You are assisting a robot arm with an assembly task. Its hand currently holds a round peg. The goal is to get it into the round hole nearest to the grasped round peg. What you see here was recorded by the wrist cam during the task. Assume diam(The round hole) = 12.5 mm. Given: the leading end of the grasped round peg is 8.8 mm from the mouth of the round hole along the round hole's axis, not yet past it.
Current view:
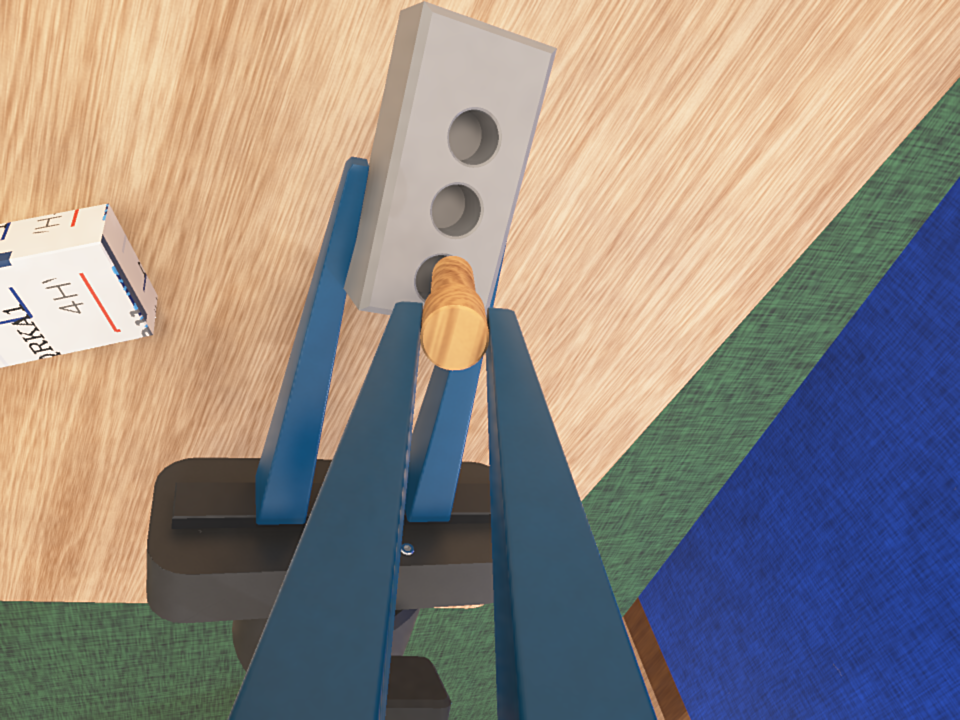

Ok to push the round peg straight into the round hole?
Not yet. Swing the round peg's tail end 17° right, pivoting on its tip. Move the round peg 3.4 mm toward the bottom of the picture. Then guide it straight in.
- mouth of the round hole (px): x=440, y=280
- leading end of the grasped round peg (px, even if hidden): x=452, y=275
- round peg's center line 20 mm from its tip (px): x=453, y=297
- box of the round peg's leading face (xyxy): [437, 259, 468, 290]
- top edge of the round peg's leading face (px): x=452, y=259
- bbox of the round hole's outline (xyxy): [416, 255, 464, 304]
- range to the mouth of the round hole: 17.7 cm
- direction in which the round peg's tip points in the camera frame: [-0.05, -0.35, 0.93]
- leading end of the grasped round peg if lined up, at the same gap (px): x=451, y=289
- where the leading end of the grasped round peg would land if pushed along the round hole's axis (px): x=441, y=266
